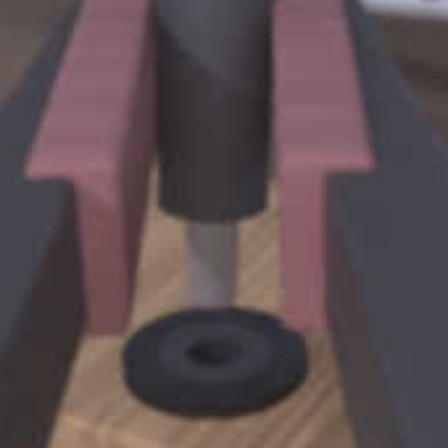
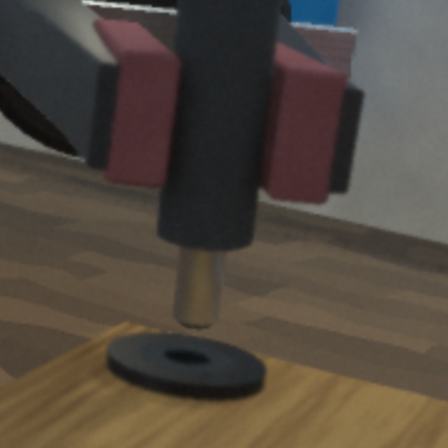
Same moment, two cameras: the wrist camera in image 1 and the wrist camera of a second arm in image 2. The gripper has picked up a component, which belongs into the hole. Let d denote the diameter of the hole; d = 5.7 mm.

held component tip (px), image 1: (211, 303)
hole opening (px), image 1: (214, 352)
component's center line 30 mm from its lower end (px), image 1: (215, 17)
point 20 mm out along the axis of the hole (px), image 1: (205, 176)
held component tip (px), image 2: (194, 323)
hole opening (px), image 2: (186, 357)
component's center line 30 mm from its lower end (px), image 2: (221, 74)
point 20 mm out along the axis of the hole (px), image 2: (210, 196)
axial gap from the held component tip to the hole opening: 4.9 mm
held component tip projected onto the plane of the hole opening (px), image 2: (189, 361)
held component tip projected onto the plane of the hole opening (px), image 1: (213, 343)

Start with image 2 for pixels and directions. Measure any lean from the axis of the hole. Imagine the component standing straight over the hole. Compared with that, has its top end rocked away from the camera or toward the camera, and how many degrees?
Toward the camera, 6 degrees.

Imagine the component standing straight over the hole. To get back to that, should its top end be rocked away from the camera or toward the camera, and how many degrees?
Away from the camera, 6 degrees.

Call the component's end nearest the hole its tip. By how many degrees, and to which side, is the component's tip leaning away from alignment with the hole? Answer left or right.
2 degrees, right

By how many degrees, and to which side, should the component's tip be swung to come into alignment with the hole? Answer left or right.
2 degrees, left

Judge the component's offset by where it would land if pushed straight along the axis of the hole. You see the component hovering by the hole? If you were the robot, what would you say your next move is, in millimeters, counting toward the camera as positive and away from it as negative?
-1.6 mm

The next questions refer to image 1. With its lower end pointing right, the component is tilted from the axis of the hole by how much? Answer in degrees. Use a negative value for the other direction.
-3

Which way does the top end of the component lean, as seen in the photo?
Right

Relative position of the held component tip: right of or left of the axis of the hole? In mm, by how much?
0.0 mm
